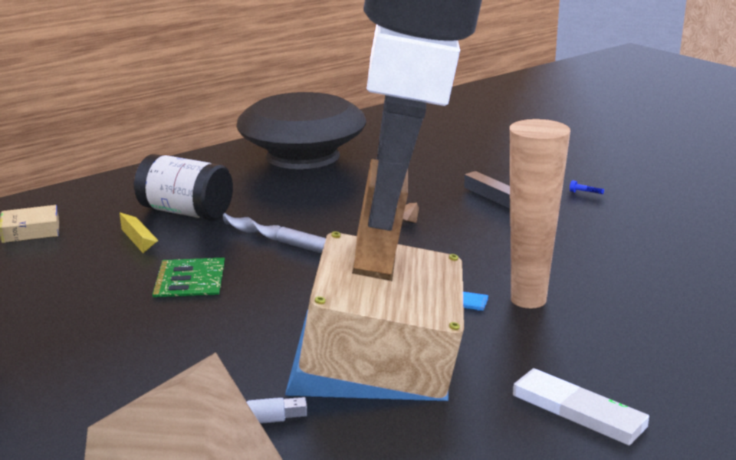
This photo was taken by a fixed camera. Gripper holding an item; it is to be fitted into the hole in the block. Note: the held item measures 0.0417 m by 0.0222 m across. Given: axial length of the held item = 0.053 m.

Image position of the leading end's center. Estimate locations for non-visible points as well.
(373, 256)
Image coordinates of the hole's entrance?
(374, 260)
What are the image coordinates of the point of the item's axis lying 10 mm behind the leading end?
(376, 241)
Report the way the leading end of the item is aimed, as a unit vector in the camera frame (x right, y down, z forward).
[-0.17, 0.89, 0.42]
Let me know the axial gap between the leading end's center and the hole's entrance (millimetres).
2.9
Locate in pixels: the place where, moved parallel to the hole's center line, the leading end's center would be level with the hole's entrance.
(372, 260)
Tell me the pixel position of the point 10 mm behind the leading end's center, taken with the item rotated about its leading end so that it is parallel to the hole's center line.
(376, 241)
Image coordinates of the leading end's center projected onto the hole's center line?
(375, 256)
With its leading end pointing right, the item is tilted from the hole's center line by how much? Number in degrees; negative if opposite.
0
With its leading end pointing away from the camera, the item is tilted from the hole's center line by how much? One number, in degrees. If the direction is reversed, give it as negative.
0
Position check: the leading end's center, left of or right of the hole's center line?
left
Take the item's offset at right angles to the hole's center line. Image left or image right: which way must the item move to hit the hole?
Image right
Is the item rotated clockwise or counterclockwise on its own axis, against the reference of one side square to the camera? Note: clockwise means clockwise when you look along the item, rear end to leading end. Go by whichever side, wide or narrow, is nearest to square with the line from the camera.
counterclockwise
